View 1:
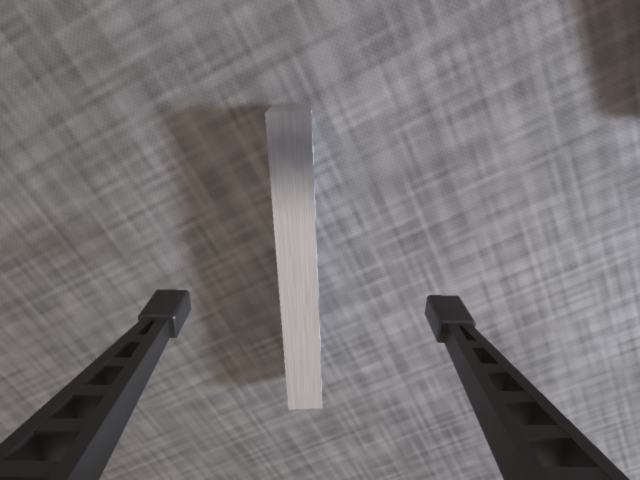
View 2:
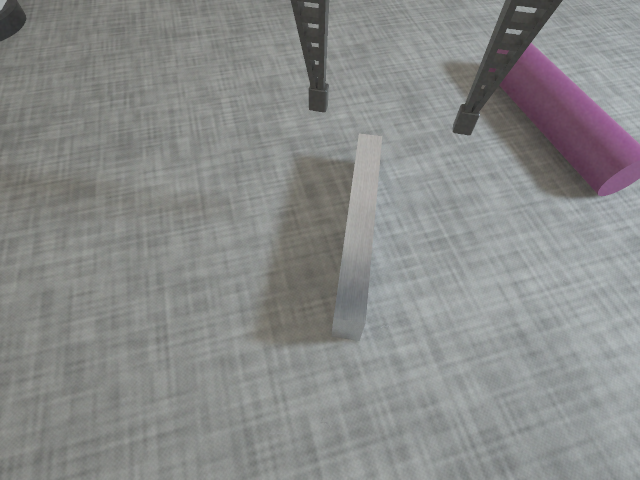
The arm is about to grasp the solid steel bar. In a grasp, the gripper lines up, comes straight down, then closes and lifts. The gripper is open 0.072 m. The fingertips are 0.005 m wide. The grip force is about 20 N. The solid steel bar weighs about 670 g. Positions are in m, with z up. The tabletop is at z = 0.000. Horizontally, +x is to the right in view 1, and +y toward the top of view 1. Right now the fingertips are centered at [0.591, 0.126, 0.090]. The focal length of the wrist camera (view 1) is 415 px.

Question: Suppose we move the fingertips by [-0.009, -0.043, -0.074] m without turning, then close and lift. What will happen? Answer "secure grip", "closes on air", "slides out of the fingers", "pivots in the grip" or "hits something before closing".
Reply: secure grip

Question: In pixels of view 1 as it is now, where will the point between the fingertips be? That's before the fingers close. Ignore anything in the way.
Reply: [294, 299]

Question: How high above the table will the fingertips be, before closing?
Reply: 0.016 m

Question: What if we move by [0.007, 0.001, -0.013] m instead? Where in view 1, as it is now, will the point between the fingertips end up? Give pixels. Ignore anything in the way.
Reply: [328, 279]

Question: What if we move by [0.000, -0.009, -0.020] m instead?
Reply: [309, 295]

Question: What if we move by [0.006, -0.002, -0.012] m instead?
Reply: [327, 288]

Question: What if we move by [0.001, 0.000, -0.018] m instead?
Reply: [312, 275]

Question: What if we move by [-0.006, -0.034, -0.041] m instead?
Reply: [298, 322]

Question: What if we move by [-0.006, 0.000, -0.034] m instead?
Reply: [295, 256]

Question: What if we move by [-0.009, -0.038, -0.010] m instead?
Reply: [284, 378]

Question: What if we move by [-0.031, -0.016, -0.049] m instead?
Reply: [238, 275]
